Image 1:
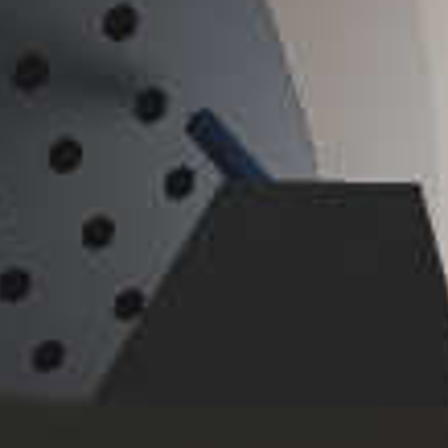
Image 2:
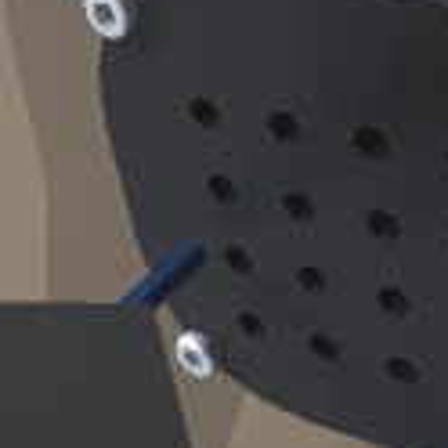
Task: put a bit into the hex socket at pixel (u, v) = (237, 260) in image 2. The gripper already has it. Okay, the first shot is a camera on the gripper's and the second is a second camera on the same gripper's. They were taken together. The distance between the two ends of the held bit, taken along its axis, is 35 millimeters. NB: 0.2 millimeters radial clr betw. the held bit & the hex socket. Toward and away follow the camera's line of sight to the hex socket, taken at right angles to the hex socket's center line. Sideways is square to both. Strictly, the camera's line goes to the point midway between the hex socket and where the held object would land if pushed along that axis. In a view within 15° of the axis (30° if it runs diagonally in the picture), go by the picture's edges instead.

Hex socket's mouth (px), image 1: (150,105)
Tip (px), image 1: (200,123)
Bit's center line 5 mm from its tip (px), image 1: (226,153)
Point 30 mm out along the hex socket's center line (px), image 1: (373,250)
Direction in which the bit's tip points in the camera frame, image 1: [-0.53, -0.41, 0.74]
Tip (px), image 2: (194,252)
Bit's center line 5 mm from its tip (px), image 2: (166,279)
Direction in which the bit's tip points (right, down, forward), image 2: [0.53, -0.41, 0.74]
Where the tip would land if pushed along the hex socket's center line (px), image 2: (212,236)
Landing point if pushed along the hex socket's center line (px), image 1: (183,112)
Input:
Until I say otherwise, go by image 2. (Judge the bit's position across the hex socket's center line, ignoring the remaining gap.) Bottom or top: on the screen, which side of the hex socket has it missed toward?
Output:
top
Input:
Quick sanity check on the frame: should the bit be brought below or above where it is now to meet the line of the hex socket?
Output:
Below
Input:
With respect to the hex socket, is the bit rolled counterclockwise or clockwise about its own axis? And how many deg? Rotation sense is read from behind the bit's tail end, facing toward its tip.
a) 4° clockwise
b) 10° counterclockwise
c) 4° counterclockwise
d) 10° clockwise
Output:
d
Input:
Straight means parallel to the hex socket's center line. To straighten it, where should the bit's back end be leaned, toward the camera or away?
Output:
It should be leaned away from the camera.
